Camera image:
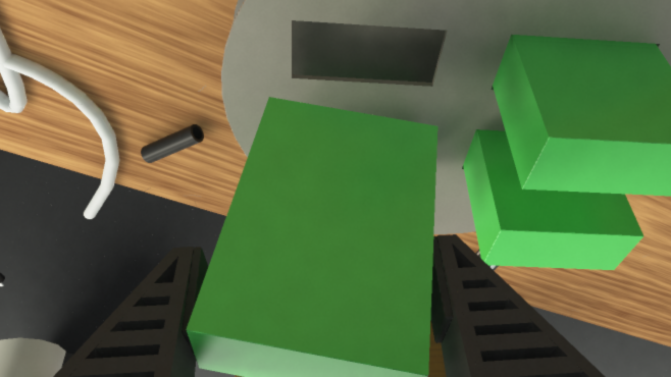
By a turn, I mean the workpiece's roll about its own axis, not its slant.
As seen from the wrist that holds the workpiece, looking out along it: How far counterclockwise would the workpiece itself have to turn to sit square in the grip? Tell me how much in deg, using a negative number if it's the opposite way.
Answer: 4

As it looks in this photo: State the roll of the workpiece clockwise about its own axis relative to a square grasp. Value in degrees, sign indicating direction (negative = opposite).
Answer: 4
